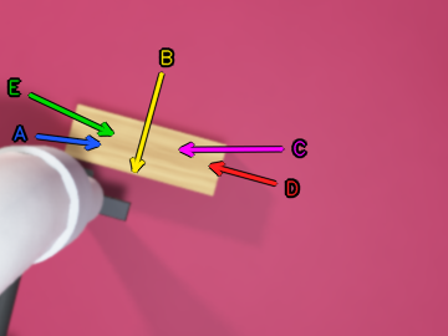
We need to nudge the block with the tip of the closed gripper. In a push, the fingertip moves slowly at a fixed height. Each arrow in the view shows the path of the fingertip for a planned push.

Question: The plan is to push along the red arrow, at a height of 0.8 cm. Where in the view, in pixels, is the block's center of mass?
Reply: (146, 149)

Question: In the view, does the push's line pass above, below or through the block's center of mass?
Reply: Through it

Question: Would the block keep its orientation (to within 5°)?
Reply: Yes.
